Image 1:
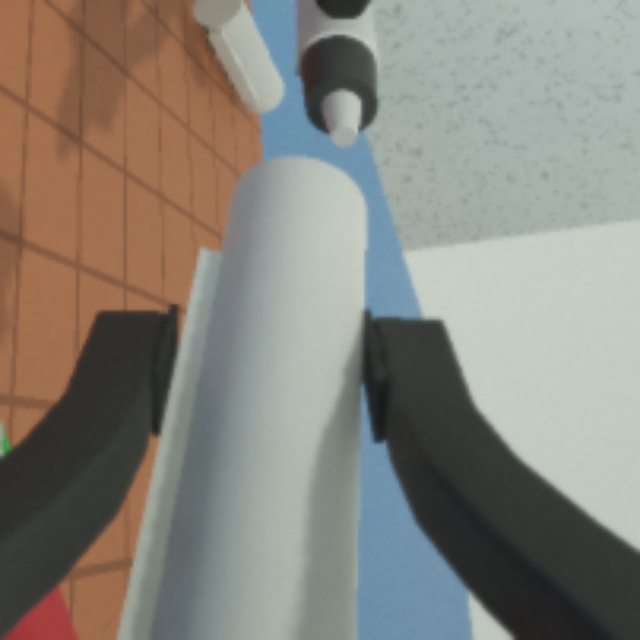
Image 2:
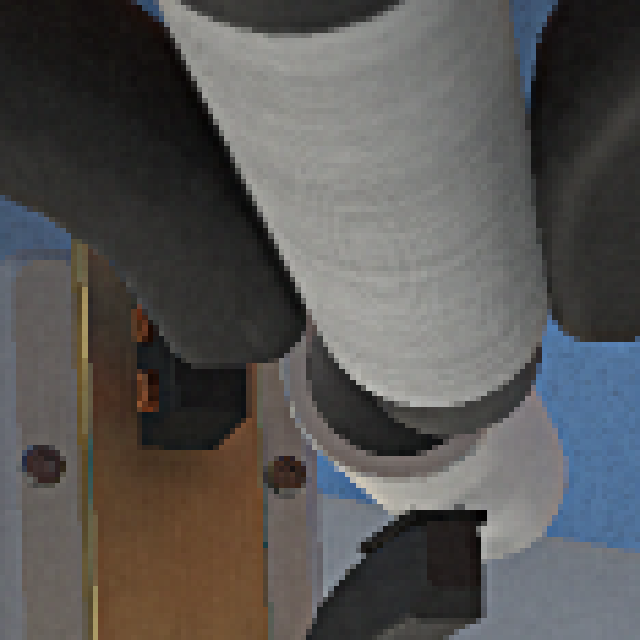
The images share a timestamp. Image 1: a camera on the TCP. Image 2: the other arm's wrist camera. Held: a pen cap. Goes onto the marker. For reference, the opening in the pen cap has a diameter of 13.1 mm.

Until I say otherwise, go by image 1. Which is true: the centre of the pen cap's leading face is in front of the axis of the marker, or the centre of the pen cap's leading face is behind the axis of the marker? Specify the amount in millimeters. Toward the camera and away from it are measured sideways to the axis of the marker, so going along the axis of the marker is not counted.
in front, 6 mm

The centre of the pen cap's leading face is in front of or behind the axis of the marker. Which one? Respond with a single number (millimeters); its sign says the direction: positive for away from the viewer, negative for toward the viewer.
-6

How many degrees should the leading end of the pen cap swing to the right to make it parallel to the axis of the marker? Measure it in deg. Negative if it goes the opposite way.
-5.4

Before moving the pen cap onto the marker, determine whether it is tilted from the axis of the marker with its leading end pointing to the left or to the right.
right
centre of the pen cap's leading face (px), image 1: (298, 206)
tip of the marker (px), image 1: (344, 136)
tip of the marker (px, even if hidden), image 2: (460, 378)
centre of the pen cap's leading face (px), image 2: (396, 367)
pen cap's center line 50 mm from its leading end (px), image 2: (474, 467)
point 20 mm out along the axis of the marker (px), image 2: (484, 454)
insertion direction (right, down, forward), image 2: [0.00, -0.13, -0.99]
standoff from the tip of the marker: 21 mm
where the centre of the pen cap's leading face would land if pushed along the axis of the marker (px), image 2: (360, 277)
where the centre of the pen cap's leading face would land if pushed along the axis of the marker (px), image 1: (296, 102)

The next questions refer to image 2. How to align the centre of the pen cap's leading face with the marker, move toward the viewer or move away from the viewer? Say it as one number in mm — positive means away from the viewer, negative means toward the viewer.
-8

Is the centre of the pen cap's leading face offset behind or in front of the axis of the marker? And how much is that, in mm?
behind, 8 mm
